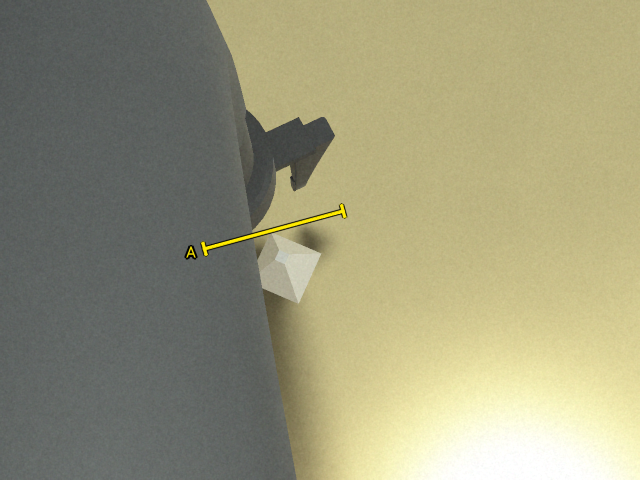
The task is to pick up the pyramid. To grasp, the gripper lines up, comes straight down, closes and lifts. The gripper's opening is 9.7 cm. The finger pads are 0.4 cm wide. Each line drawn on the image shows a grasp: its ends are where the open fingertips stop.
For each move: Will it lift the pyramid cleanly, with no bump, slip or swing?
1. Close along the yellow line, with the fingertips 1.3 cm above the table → No
